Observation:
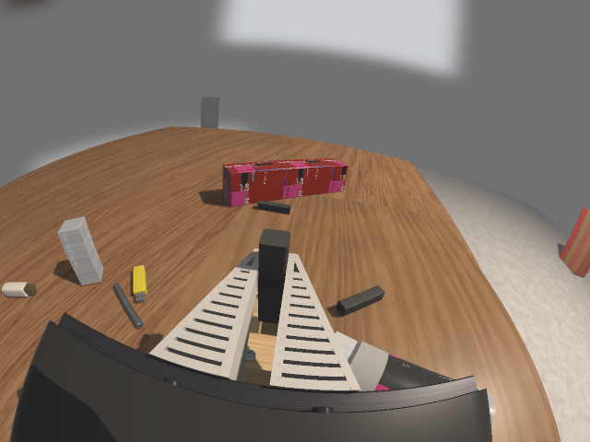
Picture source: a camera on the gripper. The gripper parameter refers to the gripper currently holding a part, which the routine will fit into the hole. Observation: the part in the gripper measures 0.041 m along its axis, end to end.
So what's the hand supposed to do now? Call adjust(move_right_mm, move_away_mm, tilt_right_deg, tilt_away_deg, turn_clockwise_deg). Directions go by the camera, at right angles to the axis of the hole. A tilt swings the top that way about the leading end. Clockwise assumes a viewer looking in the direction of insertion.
adjust(0.0, 0.0, 0, 0, 0)
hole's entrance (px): (269, 325)
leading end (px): (270, 314)
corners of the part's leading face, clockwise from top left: (261, 304), (282, 307), (280, 324), (257, 320)
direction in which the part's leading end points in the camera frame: [-0.10, 0.87, 0.49]
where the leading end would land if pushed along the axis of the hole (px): (269, 325)
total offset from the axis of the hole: 0.000 m
